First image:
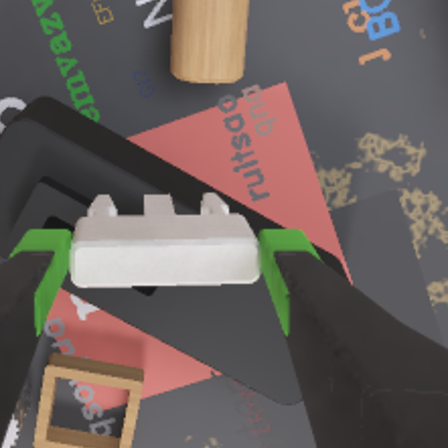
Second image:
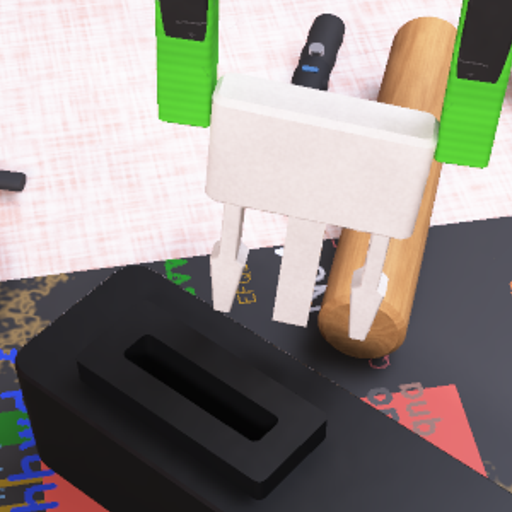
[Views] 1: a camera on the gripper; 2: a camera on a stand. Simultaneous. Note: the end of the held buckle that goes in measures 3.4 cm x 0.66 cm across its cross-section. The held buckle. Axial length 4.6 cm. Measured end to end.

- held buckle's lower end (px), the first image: [156, 206]
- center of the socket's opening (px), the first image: [101, 256]
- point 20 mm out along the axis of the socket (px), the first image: [90, 288]
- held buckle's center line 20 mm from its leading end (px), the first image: [160, 227]
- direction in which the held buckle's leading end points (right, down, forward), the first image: [-0.07, -0.20, 0.98]
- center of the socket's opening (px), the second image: [199, 386]
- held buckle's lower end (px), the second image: [291, 314]
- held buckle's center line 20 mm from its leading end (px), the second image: [305, 232]
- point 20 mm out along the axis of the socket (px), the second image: [194, 313]
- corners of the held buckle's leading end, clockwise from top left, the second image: [219, 287], [368, 318], [365, 341], [212, 309]
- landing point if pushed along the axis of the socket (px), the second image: [290, 334]
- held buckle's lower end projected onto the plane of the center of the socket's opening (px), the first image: [157, 199]
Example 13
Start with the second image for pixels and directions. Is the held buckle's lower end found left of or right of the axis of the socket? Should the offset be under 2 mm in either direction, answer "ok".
right
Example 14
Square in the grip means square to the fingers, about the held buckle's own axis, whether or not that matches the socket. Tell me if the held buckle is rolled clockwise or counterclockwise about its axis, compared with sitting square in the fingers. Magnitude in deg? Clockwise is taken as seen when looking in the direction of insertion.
0.0 degrees
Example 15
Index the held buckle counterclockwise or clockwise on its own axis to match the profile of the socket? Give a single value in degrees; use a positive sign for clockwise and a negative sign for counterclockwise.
29.7
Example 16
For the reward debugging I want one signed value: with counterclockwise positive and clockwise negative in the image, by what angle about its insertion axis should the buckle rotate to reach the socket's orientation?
-29.7°
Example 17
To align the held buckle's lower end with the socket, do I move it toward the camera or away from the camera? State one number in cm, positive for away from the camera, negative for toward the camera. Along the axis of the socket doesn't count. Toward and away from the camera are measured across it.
-1.3
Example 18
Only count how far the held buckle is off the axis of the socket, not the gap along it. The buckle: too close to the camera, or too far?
Too far
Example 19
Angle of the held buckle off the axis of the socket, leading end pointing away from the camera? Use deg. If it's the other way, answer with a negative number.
-3.6
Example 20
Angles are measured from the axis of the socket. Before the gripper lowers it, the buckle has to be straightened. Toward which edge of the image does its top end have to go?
Left
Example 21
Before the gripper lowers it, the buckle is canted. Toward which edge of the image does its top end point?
Right
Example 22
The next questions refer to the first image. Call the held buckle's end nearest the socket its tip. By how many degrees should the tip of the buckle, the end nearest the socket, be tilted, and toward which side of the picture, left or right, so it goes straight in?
4.3° to the right
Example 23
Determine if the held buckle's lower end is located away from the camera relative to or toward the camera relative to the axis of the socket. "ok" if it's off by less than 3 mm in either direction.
toward
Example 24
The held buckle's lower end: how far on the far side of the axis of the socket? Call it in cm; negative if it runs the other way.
-2.0
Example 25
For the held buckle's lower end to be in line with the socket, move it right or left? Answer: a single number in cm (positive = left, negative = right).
1.1
